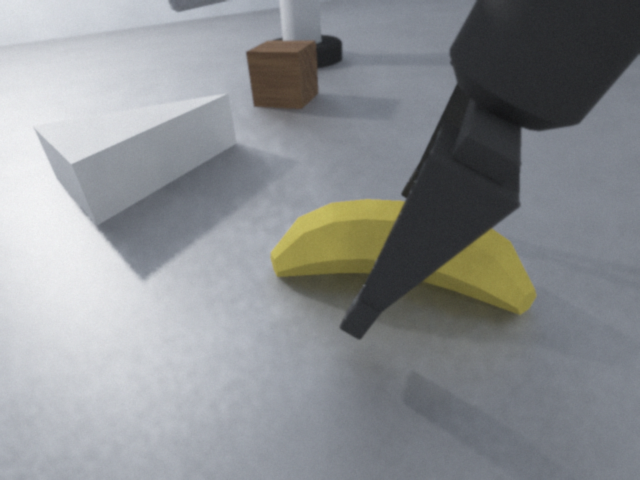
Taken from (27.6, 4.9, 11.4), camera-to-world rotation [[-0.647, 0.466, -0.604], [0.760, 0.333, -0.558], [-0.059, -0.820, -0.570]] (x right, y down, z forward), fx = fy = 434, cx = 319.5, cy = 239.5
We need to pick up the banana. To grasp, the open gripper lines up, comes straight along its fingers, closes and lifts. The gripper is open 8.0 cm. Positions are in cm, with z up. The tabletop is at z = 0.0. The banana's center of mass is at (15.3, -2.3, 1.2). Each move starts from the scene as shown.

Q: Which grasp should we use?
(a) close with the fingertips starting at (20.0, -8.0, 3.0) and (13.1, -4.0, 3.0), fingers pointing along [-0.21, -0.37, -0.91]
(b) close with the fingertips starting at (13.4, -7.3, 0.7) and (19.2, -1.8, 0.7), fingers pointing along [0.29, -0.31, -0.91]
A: (b)

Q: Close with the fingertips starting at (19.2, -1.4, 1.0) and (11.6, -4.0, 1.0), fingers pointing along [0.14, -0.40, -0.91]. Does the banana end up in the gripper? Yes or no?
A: Yes

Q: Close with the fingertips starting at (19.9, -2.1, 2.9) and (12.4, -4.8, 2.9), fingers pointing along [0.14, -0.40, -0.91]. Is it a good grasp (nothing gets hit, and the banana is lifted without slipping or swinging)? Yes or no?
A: No
